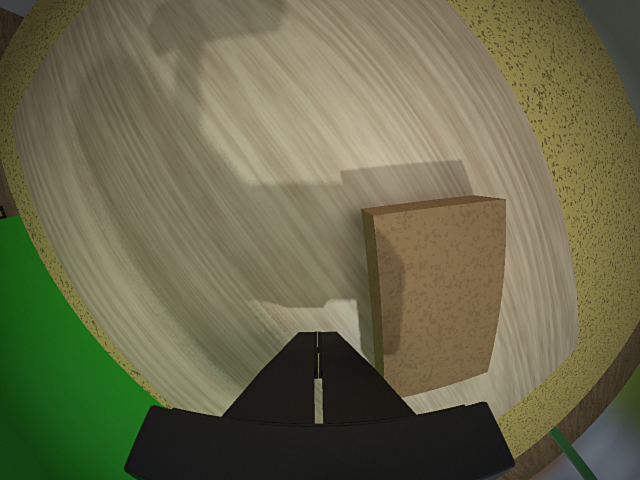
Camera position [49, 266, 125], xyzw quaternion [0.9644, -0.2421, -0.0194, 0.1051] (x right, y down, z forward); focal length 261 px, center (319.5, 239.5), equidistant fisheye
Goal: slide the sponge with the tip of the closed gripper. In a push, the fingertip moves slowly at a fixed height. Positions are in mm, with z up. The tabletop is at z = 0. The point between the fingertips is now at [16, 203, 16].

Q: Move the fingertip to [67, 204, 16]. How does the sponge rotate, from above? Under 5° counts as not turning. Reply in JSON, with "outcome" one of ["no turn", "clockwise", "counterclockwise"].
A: {"outcome": "clockwise"}

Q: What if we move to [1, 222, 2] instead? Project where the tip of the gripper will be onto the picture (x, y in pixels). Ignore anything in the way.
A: [275, 305]

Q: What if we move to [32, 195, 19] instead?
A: [356, 337]
